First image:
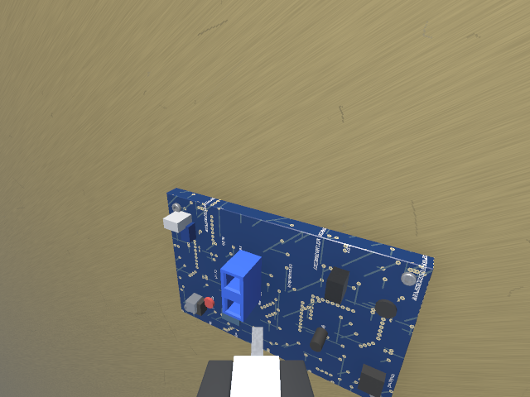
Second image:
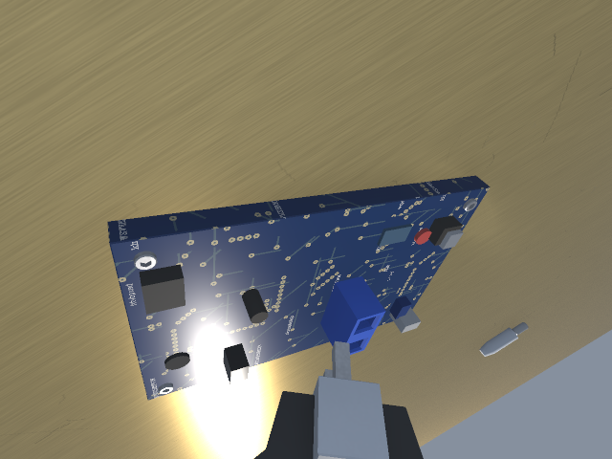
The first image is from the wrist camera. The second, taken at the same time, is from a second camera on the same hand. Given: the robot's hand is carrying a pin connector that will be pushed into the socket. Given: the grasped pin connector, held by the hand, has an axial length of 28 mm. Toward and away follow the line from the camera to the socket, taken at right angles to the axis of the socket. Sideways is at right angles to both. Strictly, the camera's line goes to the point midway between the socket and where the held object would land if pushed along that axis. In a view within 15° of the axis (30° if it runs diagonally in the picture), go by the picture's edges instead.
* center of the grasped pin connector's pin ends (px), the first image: (257, 341)
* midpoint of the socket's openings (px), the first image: (232, 296)
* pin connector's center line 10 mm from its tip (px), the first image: (257, 370)
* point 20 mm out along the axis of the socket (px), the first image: (198, 335)
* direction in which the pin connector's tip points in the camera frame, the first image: [0.00, -0.52, 0.85]
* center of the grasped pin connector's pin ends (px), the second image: (335, 360)
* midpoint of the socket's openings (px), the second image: (361, 336)
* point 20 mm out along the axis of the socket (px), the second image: (398, 399)
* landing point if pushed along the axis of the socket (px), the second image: (322, 336)
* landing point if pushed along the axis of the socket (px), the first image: (267, 326)
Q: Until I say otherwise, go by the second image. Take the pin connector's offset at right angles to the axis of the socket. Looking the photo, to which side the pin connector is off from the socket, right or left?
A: Left
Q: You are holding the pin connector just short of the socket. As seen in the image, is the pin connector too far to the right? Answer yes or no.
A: No
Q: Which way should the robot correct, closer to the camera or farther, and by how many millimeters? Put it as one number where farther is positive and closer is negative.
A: +13.8 mm
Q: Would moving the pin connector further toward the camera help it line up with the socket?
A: No
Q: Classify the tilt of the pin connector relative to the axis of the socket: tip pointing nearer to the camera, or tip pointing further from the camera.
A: further
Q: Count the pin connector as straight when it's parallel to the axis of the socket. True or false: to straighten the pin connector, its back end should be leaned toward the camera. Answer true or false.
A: false
